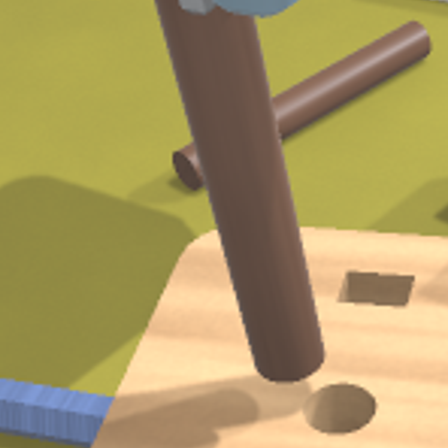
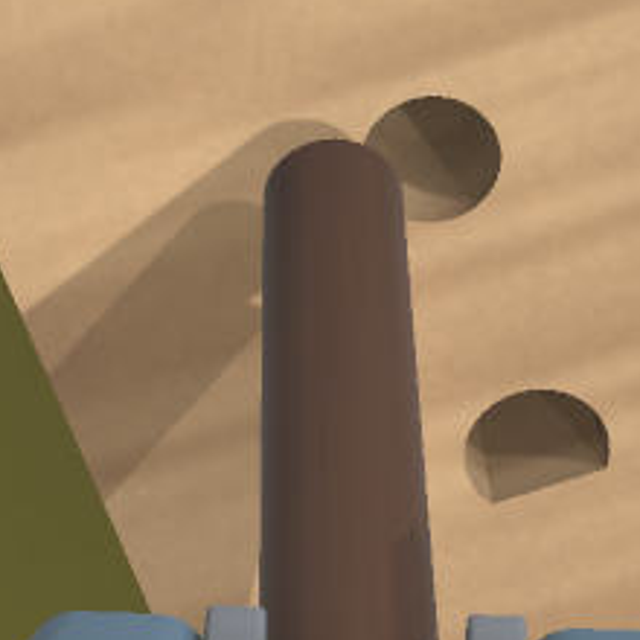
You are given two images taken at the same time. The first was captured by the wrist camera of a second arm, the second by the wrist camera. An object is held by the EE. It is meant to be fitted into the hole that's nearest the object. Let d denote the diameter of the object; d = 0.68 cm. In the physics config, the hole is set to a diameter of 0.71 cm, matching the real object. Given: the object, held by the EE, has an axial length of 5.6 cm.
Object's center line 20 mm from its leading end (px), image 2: [341, 439]
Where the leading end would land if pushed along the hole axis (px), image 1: [295, 391]
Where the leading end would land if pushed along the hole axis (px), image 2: [329, 160]
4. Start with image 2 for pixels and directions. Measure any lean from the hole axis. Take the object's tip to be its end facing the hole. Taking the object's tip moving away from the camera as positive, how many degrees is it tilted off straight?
-3°
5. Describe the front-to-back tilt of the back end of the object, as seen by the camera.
Leaning away from the camera
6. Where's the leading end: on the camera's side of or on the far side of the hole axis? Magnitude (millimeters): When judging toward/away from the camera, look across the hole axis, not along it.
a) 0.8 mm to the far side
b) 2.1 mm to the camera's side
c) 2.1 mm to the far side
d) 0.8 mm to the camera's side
d
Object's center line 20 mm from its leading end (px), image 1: [245, 174]
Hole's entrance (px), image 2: [431, 160]
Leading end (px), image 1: [289, 357]
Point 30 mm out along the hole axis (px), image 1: [301, 121]
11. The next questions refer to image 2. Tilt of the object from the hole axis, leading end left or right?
Right
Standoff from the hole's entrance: 4.3 mm
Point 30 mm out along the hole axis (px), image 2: [489, 493]
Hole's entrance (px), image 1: [339, 408]
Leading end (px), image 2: [333, 200]
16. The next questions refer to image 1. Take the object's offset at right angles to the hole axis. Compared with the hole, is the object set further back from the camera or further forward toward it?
Further back
